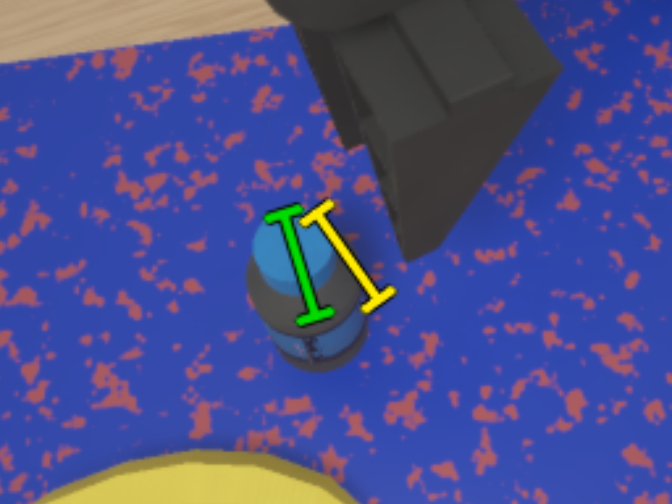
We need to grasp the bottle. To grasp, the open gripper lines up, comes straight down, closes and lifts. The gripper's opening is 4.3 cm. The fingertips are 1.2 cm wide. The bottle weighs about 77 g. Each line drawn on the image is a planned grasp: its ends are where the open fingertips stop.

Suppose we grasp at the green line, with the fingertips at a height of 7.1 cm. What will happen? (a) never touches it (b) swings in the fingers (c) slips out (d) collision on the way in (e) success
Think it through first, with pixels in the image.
Open fingertips: [283, 213] and [315, 316]
Way in: clear.
The fingers overlap it by 1.8 cm from their tips.
Width at the pads: 3.1 cm
Once gripped, the pads press on it about 30° from head-on.
Weight: about 77 g
Center of mass: [310, 293], 0.0 cm horizontally from the middle of where it's gripped
The pads can hold that.
Answer: e
